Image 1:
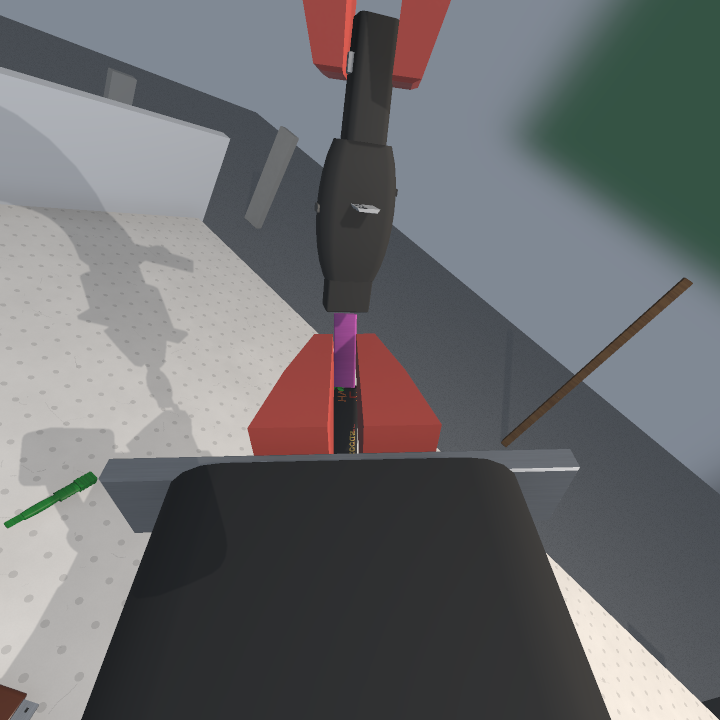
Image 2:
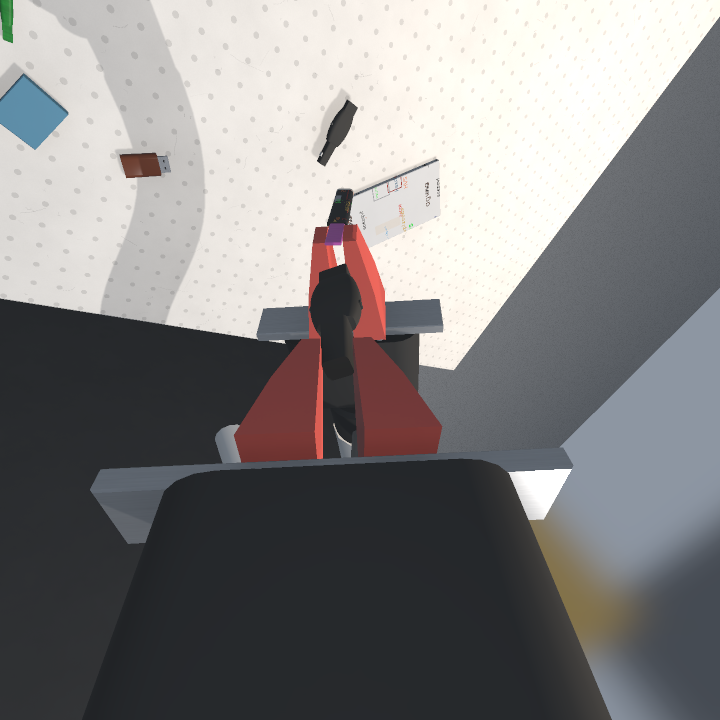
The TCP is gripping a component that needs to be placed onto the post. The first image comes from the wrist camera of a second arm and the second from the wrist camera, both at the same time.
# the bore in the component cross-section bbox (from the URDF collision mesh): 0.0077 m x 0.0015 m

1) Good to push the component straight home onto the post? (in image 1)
No. Swing the component's tail end 5° to the left and 3° away from the viewer, pivoting on its leading end. Roll it 19° clockwise, as seen from its tail end. Move the component 11.4 mm away from the viewer. Then guide it straight on.

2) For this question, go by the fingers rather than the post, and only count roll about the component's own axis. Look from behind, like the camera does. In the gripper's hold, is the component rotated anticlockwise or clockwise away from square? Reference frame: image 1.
It's rotated anticlockwise by 19 degrees.

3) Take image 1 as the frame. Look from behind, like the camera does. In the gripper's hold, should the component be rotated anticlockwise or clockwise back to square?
It should be rotated clockwise by 19 degrees.

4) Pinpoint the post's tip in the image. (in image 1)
[345, 313]

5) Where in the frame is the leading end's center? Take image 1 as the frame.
[345, 308]

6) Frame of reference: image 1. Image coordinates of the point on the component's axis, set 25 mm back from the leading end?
[354, 219]

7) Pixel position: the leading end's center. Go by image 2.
[334, 273]

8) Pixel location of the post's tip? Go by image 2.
[333, 244]

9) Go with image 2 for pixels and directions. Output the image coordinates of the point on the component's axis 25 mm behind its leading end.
[335, 302]

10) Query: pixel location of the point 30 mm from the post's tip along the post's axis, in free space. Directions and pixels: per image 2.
[326, 271]

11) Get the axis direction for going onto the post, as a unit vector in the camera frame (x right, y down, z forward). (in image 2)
[0.02, -0.59, 0.80]

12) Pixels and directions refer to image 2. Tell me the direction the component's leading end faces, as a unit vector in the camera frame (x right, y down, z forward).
[-0.07, -0.63, 0.77]

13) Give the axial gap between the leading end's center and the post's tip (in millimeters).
5.4

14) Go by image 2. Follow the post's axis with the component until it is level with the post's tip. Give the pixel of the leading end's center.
[335, 268]

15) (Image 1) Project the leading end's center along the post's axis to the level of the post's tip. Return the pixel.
[344, 325]

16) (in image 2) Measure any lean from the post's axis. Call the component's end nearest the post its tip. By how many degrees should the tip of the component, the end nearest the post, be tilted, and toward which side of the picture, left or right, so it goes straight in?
6° to the right
